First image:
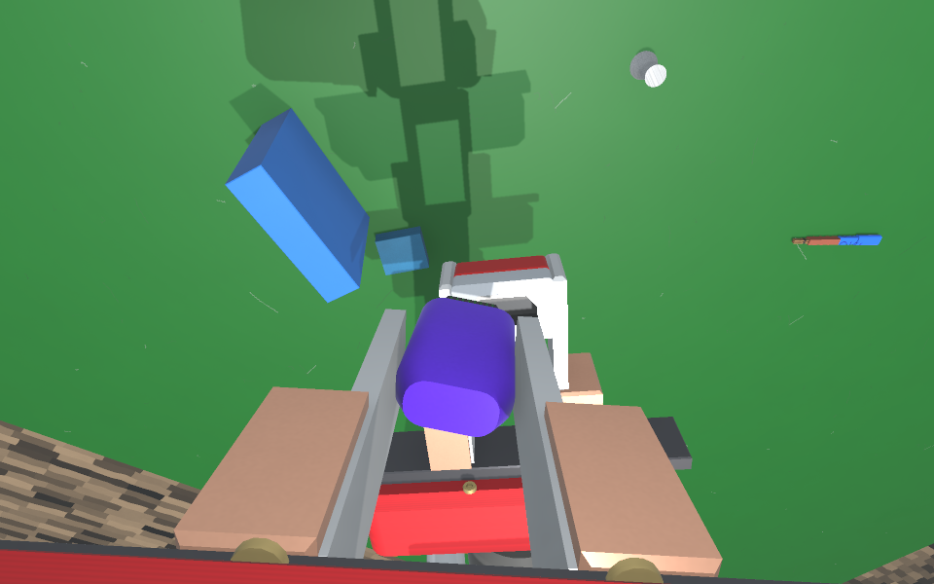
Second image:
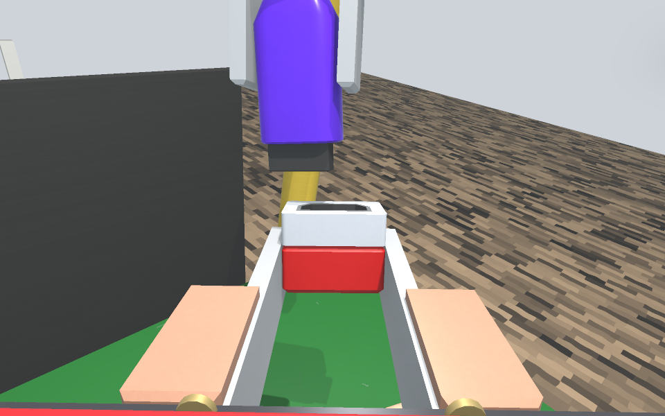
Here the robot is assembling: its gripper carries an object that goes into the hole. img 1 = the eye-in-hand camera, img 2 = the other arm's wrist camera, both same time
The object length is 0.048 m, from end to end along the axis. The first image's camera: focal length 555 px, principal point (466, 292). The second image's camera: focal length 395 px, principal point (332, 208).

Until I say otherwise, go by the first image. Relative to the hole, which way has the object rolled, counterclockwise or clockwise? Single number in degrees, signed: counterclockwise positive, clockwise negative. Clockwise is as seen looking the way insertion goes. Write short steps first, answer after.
Across its leading end, its midline runs from (435, 307) to (503, 320)
Matched to the hole, that would run from (435, 316) to (503, 311)
So it's rolled about 16° clockwise
So: -16

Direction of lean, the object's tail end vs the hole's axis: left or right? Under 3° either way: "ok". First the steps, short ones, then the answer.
Leading end at (469, 313)
30 mm back along its center line: (459, 365)
If it were straight, that would be at (465, 365)
The difference has a component of 5.9 px left
At about 4.46 px/mm, that's 5.9 / 4.46 = 1.3 mm
Its tail end leans asin(1.3 / 30) = 2° that way, so its leading end points right
So: ok

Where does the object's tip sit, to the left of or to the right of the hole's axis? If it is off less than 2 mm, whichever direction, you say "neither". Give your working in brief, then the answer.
Leading end at (469, 313), hole at (504, 312)
Gap along the axis ≈ 10.5 mm
Pushed straight in, it lands at (470, 299)
Its miss has a component of 33.5 px left
Scale that way ≈ 3.42 px/mm
Offset = 33.5 / 3.42 = 9.8 mm
So: left

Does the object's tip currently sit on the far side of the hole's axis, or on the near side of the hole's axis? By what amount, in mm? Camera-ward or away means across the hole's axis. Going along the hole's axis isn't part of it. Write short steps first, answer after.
The first image: leading end at (469, 313), hole at (504, 312)
The second image: leading end at (303, 169), hole at (333, 207)
Let g be the gap along the axis, d the offset away from the first image's camera, and s the offset to the right in the first image
s ≈ -9.8 mm
In the first image it looks -0.2 mm out along the axis: 0.38 g + 0.92 d + 0.07 s = -0.2
In the second image it looks 11.2 mm out along the axis: 0.98 g - 0.2 d - 0.02 s = 11.2
Solving: g = 10.5 mm, d = -3.8 mm
So: near side, 3.8 mm
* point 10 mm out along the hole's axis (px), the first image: (505, 326)
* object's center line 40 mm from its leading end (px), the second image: (296, 29)
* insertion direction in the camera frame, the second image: [-0.01, 0.98, 0.20]
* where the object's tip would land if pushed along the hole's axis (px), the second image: (303, 203)
